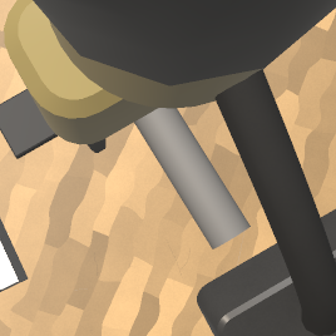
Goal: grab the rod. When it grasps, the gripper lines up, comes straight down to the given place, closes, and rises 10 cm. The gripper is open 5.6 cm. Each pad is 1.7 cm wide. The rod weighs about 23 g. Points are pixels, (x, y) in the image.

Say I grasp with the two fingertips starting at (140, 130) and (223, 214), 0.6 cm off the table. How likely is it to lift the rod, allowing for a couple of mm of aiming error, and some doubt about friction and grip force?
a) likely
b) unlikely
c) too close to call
b
